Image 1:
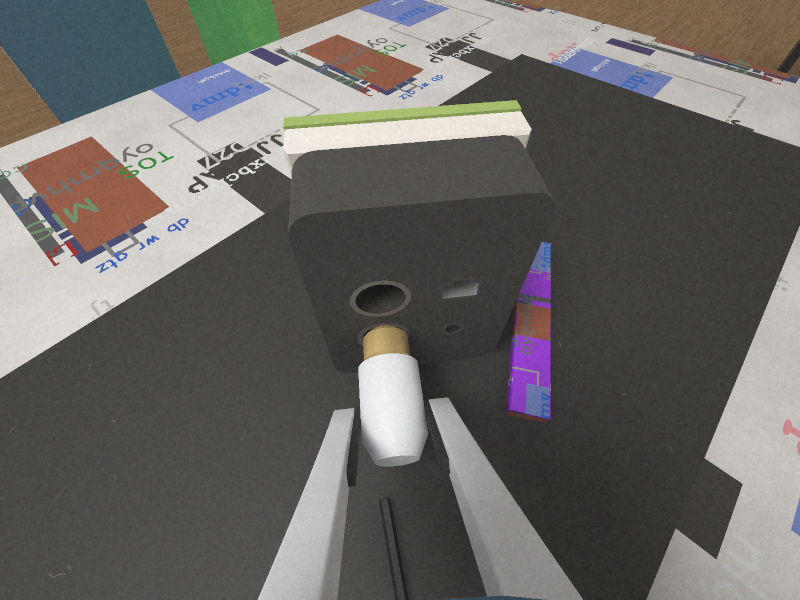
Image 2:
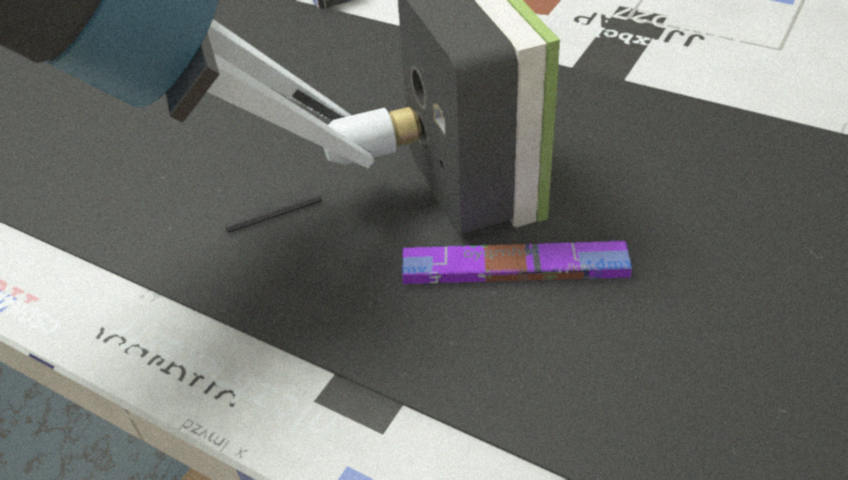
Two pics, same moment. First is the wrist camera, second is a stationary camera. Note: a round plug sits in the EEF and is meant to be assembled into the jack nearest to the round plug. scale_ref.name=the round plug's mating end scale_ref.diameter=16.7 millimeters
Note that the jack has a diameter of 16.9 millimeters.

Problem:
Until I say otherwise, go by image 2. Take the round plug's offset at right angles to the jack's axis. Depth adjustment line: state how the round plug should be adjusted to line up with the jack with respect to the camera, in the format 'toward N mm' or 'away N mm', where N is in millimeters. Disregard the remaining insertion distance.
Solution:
away 4.1 mm
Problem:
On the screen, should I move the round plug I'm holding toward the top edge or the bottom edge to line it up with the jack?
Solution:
bottom
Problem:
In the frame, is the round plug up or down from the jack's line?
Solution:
It's up from the line in the frame.
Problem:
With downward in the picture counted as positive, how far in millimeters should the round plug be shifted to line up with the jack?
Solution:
+4.5 mm
